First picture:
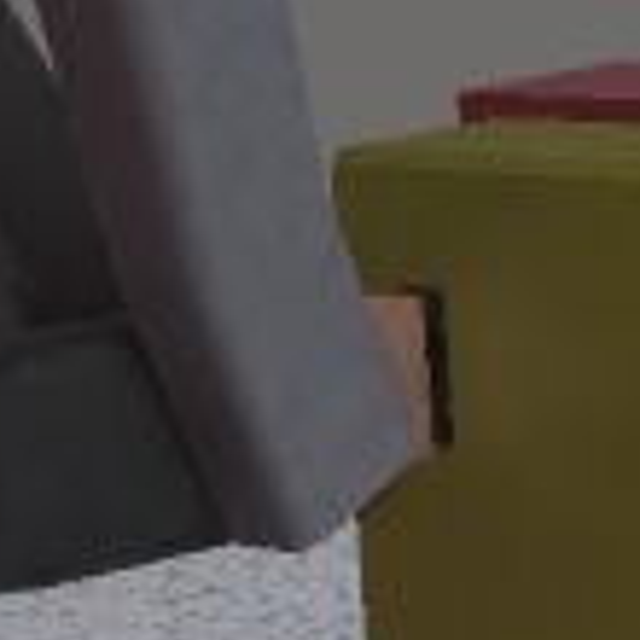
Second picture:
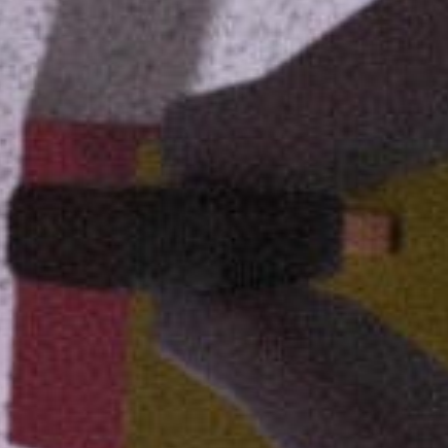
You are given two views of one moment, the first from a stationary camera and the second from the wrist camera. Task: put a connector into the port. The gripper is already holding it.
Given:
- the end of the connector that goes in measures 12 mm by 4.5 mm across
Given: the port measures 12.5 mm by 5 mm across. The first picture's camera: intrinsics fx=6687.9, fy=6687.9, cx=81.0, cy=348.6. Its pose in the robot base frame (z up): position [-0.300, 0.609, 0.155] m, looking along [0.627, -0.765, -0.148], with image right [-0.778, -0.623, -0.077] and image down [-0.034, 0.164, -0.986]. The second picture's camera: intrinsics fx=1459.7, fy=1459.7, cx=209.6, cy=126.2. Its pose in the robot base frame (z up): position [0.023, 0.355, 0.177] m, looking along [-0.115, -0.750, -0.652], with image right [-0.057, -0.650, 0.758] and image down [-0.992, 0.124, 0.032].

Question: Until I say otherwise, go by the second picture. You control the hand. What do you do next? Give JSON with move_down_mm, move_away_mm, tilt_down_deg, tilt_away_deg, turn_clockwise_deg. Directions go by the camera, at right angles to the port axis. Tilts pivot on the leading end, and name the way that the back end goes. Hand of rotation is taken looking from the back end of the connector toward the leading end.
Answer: {"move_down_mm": 0.0, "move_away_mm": -0.2, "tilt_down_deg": 0, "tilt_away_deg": 0, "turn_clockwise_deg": 0}
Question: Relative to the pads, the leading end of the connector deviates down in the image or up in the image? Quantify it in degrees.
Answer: 0°
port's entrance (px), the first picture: (425, 370)
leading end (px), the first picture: (408, 376)
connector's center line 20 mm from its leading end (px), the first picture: (210, 420)
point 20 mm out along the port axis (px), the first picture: (228, 414)
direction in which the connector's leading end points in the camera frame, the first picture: [0.74, -0.16, 0.65]
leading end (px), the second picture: (347, 228)
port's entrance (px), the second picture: (357, 228)
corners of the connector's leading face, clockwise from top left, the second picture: (307, 206), (390, 213), (388, 252), (305, 243)
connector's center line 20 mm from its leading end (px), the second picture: (238, 231)
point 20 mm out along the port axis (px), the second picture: (250, 231)
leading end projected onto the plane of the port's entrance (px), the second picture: (355, 228)
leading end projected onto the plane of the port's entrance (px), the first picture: (425, 372)
